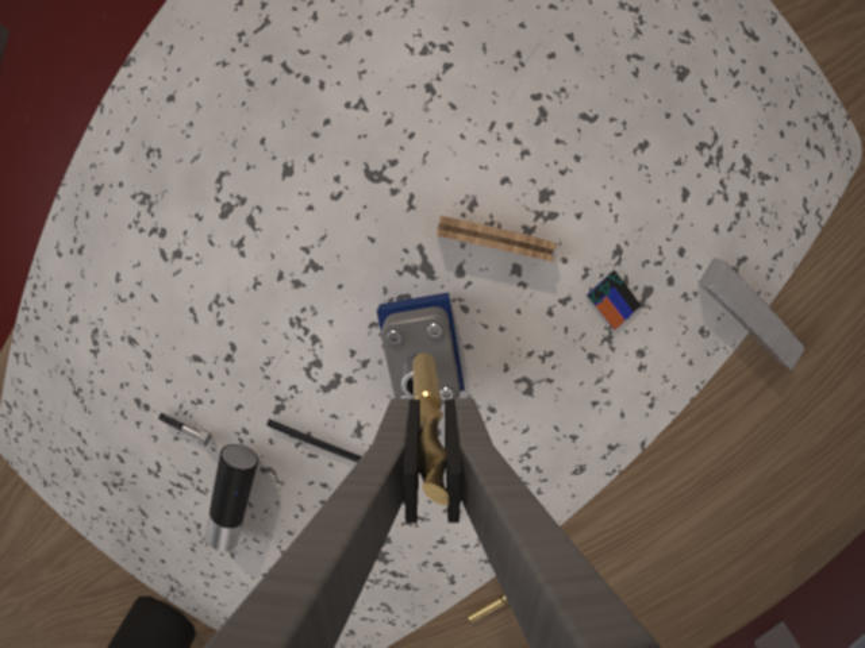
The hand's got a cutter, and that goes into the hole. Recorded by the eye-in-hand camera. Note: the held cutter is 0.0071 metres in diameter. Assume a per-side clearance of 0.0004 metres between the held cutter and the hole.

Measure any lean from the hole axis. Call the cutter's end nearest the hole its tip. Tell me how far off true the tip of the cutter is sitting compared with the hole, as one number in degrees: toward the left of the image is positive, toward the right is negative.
3.1°
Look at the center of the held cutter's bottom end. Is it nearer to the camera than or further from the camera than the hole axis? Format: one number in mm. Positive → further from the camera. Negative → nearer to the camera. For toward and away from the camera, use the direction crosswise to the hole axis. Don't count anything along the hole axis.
-14.7
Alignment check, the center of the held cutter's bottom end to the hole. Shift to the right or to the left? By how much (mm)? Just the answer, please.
1.9 mm left
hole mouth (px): [416, 386]
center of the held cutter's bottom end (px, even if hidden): [423, 362]
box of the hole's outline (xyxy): [405, 376, 427, 395]
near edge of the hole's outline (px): [417, 376]
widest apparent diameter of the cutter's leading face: 18 px
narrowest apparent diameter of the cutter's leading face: 17 px
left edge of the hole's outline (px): [405, 385]
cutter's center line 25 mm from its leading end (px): [427, 397]
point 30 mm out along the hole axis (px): [413, 428]
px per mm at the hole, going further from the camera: 2.5
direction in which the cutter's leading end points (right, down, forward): [-0.05, -0.29, 0.96]
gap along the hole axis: 13.9 mm
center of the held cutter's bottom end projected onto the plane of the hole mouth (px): [424, 347]
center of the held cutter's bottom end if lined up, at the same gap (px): [415, 403]
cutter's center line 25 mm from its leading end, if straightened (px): [422, 397]
